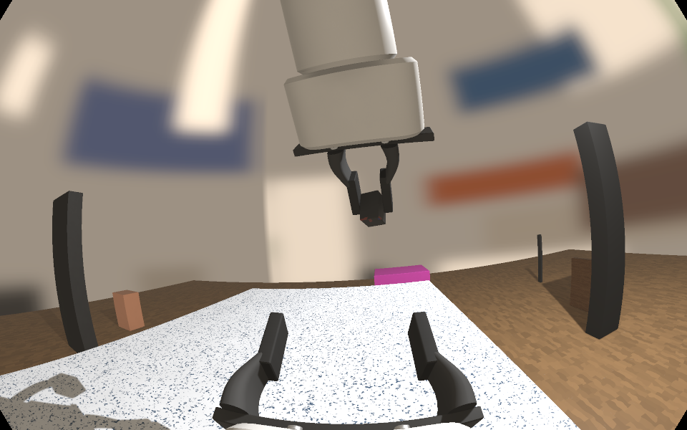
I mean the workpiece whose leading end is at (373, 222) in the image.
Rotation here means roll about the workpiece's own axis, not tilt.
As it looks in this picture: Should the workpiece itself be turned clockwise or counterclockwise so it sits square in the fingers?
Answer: Clockwise

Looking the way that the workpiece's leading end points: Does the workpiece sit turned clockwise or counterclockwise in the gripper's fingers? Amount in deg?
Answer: 15.2° clockwise

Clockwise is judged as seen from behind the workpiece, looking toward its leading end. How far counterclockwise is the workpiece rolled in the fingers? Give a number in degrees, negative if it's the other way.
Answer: -15.2

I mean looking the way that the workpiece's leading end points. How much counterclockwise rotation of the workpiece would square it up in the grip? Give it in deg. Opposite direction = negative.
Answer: 15.2
